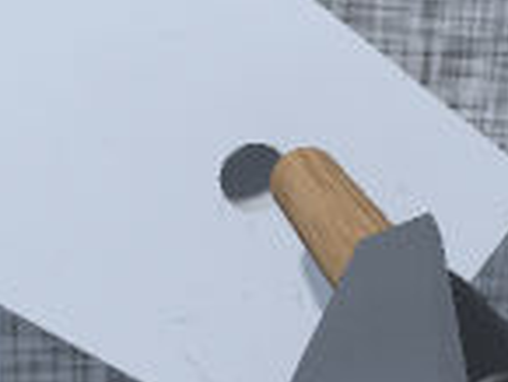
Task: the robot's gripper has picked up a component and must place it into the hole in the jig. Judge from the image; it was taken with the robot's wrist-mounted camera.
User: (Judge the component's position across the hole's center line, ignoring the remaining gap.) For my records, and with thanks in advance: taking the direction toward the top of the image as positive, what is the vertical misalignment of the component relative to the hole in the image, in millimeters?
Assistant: +2.2 mm
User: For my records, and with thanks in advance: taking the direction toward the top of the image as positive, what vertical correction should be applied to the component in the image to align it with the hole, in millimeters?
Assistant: -2.2 mm
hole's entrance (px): (255, 178)
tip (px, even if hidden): (304, 181)
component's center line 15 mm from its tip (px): (328, 211)
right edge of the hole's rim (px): (290, 175)
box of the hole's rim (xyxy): [219, 143, 290, 212]
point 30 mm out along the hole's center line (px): (296, 237)
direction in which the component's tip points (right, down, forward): [-0.31, -0.38, 0.87]
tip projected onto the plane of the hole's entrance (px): (288, 161)
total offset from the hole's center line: 5.7 mm
